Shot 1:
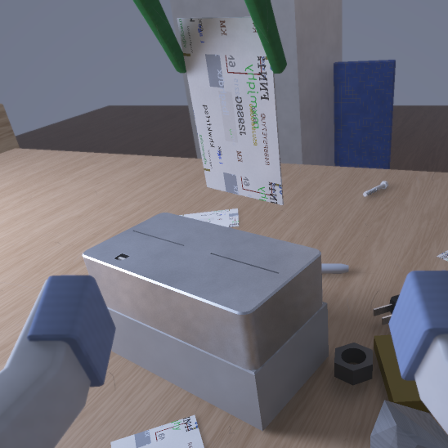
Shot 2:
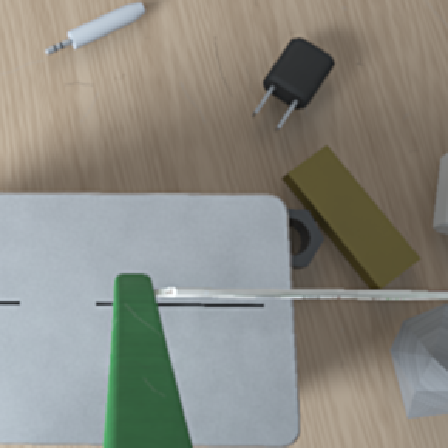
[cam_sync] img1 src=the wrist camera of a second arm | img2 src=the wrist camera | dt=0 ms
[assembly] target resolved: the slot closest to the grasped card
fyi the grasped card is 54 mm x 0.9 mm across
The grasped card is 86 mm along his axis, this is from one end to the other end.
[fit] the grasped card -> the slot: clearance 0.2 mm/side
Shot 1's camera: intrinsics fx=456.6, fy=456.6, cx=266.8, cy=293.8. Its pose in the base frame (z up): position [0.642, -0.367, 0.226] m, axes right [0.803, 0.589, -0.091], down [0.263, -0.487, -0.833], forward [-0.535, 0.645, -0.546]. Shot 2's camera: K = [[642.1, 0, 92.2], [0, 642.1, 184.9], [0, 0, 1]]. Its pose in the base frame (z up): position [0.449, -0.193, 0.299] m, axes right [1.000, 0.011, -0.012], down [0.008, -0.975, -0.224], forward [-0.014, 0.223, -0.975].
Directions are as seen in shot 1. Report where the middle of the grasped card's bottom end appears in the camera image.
x=243, y=195
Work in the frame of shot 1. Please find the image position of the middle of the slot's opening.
x=242, y=262
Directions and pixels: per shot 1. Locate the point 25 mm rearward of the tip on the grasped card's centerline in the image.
x=237, y=151
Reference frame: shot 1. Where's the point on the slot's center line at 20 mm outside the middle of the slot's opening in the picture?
x=238, y=233
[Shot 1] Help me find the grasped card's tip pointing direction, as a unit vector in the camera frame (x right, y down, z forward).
[0.09, 0.79, 0.60]
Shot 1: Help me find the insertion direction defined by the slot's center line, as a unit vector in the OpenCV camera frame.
[0.09, 0.83, 0.55]
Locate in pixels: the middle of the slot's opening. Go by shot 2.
x=179, y=304
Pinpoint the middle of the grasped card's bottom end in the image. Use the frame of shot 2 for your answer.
x=227, y=295
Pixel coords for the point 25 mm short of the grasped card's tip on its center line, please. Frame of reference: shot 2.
x=254, y=295
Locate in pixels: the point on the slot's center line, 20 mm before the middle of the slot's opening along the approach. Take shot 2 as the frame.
x=188, y=301
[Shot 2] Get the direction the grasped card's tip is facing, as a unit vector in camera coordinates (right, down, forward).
[-0.03, 0.17, 0.98]
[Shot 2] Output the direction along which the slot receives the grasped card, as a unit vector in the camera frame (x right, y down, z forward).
[0.01, 0.22, 0.97]
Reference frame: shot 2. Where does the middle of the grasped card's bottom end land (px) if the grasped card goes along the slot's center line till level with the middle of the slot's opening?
x=200, y=303
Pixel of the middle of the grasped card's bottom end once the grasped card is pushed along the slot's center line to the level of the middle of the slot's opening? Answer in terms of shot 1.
x=252, y=264
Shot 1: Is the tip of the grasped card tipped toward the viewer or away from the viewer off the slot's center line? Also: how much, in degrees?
4° away
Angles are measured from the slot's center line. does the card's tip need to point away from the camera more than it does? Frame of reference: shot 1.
no
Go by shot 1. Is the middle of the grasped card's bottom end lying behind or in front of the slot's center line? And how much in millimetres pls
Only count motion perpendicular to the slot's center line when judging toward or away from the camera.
4.1 mm in front
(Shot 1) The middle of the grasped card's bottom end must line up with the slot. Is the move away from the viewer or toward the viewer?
away
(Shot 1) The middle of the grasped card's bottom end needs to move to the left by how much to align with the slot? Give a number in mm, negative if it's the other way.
+5.4
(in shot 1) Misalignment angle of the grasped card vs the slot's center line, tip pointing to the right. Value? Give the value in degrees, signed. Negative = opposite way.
0
